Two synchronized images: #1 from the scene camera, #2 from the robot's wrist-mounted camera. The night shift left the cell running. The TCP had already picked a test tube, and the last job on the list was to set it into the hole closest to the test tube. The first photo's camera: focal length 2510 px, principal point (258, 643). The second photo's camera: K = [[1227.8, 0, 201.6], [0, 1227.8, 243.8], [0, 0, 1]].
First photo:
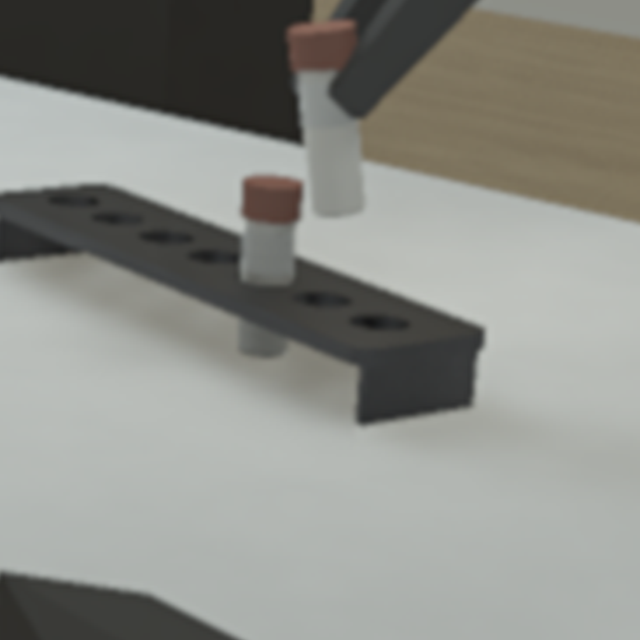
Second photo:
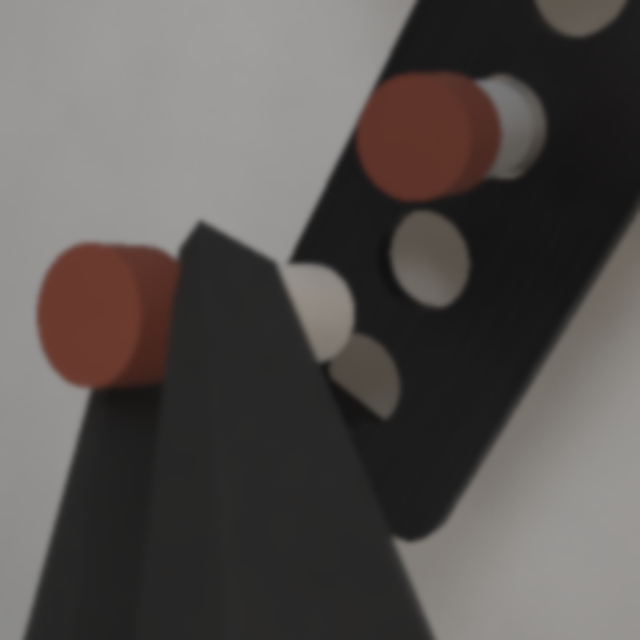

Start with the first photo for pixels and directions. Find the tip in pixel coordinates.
(338, 212)
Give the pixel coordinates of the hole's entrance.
(321, 299)
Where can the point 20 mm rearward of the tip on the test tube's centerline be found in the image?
(331, 133)
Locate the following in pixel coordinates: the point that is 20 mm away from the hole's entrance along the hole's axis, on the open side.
(327, 223)
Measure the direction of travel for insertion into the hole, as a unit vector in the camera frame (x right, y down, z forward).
[-0.06, 0.92, 0.38]
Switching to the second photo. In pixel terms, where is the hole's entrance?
(421, 261)
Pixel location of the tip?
(316, 313)
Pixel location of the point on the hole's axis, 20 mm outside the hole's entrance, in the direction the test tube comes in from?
(357, 279)
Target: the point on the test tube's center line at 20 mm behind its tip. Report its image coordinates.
(229, 314)
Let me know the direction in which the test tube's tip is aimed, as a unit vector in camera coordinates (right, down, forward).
[0.64, 0.04, 0.77]
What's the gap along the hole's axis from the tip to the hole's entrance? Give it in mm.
24.4 mm
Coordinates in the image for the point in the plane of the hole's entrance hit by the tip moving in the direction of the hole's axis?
(397, 287)
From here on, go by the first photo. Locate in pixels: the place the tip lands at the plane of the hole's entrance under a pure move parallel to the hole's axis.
(331, 305)
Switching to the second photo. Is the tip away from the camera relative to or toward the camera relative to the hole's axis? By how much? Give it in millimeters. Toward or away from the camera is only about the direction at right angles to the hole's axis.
Away, 5.5 mm
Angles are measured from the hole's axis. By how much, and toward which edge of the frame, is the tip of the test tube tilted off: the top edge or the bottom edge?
10° toward the bottom edge
